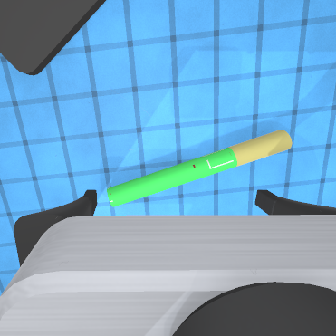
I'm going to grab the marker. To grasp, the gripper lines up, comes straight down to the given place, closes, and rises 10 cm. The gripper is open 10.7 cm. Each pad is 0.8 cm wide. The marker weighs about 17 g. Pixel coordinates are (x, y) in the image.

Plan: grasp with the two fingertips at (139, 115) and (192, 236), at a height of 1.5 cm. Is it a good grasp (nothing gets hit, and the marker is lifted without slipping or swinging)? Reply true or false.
false
